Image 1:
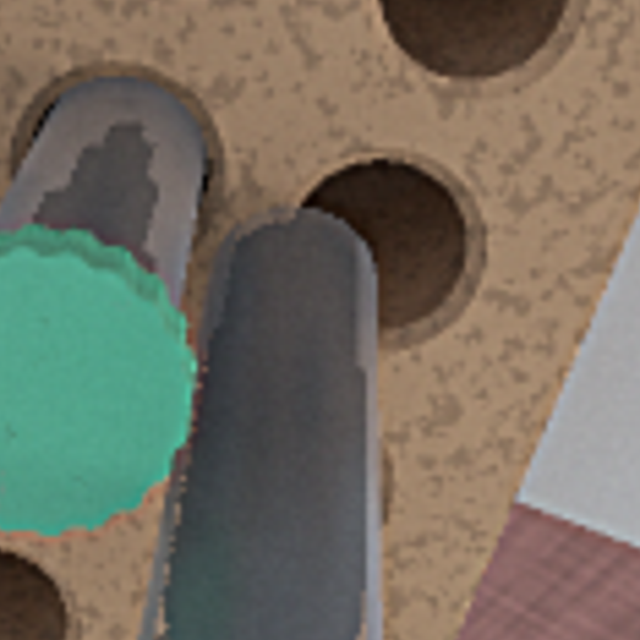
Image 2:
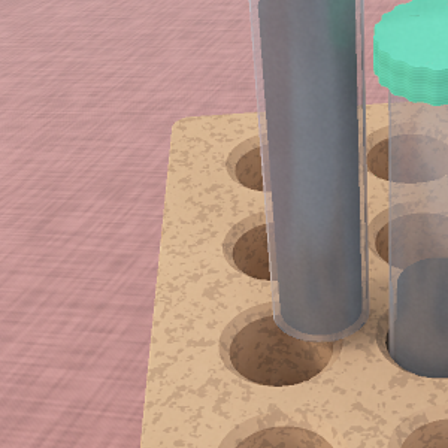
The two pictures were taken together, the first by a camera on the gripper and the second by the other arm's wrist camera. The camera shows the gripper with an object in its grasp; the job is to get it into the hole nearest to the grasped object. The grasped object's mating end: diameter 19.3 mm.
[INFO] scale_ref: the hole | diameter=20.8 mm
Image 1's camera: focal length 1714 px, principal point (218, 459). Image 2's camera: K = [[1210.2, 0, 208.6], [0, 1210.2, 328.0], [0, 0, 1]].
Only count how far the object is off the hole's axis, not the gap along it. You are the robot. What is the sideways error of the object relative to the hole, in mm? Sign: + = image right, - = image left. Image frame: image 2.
+8.5 mm
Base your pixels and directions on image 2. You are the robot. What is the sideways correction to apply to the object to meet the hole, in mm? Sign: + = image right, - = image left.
-8.5 mm
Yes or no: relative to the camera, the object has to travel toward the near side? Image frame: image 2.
Yes
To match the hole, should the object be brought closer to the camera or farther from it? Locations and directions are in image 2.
Closer
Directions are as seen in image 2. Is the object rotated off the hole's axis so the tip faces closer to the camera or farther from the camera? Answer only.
Closer
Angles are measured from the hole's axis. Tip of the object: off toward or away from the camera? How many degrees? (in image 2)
Toward, 5.5°
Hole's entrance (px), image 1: (378, 252)
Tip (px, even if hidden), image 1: (292, 281)
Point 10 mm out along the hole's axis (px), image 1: (382, 281)
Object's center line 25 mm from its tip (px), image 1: (283, 380)
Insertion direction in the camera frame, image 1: [0.04, -0.42, 0.91]
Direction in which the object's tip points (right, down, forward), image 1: [0.07, -0.50, 0.86]
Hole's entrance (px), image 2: (280, 342)
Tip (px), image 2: (321, 316)
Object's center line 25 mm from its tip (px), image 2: (316, 210)
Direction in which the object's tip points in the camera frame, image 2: [0.09, 0.79, 0.60]
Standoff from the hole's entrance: 1.0 mm
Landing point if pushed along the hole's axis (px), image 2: (321, 319)
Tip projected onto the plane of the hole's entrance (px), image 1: (292, 278)
